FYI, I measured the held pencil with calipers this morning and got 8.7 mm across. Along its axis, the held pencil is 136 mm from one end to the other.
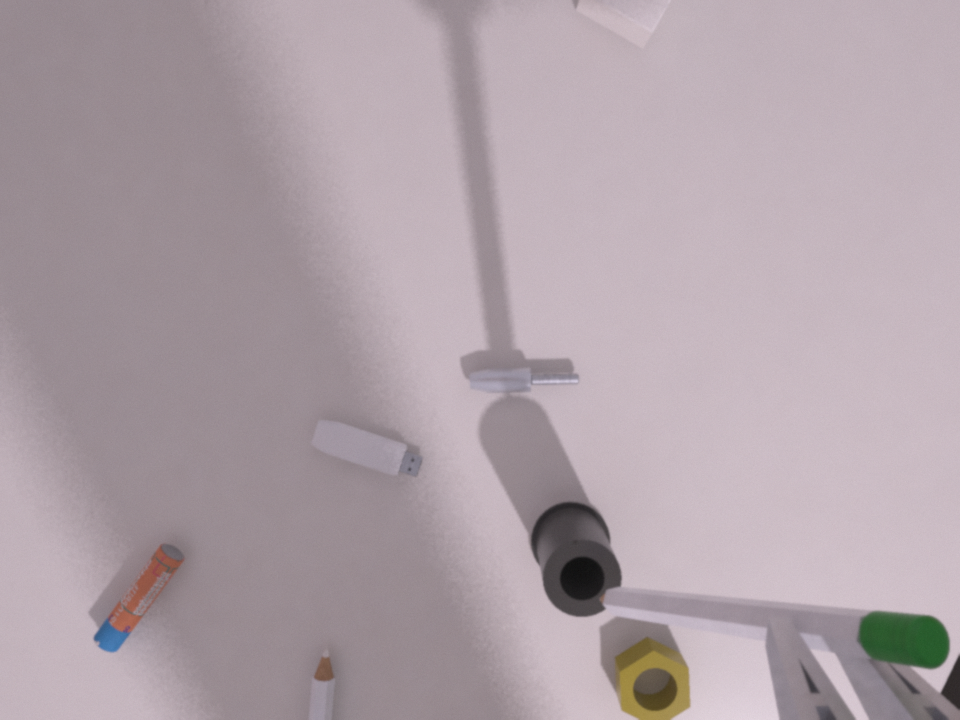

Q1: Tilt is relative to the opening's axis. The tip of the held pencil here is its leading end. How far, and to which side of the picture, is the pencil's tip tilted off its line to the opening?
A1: 21° to the left

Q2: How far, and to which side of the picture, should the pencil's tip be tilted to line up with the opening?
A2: 21° to the right

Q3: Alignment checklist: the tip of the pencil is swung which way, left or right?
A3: left

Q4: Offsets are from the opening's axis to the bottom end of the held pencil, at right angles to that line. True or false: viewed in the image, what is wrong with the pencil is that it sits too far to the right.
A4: True

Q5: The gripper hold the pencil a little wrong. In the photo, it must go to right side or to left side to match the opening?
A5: Left side

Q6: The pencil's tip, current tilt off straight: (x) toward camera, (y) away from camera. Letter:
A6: y

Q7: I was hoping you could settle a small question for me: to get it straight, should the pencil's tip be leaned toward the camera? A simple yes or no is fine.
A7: Yes

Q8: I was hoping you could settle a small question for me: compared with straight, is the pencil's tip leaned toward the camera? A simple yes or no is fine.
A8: No

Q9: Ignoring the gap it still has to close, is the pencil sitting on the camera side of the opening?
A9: No
